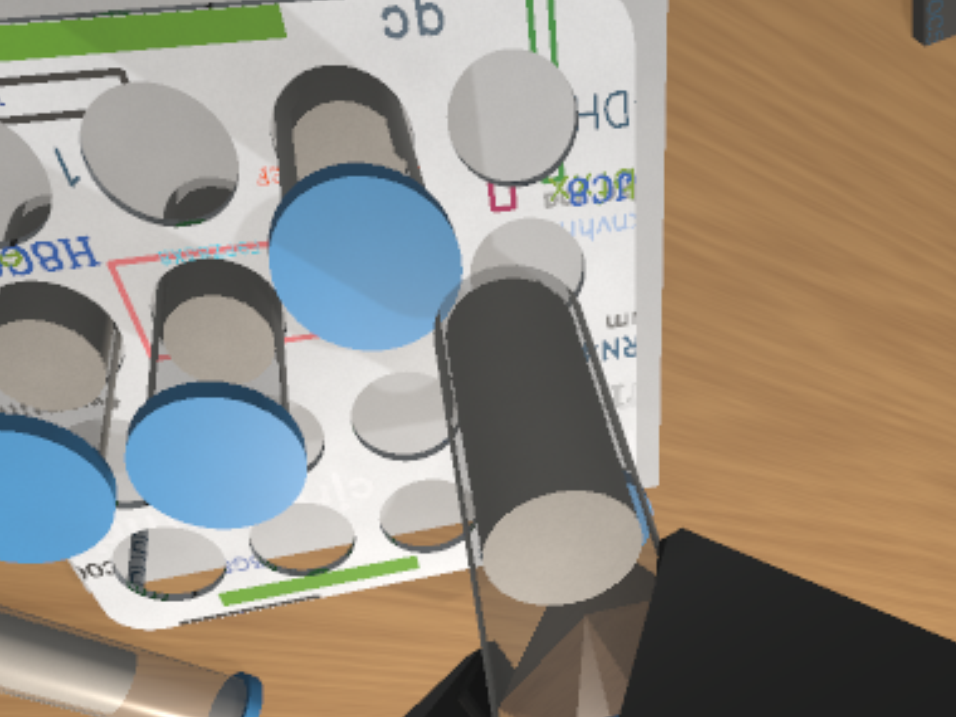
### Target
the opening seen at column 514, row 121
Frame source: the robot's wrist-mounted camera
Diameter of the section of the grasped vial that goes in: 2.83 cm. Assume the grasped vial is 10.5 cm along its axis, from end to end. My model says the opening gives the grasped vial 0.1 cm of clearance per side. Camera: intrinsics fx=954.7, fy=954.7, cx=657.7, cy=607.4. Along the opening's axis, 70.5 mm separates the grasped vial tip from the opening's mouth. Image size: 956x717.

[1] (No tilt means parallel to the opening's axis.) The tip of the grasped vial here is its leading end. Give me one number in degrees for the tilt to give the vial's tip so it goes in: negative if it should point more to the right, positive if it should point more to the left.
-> +3.2°
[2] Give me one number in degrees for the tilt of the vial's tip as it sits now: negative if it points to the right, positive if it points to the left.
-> -3.2°
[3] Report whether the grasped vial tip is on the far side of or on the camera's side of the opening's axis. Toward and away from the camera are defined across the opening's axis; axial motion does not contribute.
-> far side
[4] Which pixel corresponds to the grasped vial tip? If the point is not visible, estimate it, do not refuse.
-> (510,332)
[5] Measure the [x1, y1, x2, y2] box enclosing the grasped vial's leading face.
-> [440, 269, 577, 388]
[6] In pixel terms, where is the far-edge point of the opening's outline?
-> (537,182)
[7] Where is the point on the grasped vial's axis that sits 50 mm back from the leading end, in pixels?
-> (555,514)
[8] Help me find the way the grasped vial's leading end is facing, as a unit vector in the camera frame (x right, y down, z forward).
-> [-0.24, -0.74, 0.62]
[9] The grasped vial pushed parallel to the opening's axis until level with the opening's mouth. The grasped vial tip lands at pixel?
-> (453,170)
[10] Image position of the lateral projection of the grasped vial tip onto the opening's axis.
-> (587,274)
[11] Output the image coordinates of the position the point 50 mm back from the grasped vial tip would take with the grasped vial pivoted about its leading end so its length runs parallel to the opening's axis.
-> (571,506)
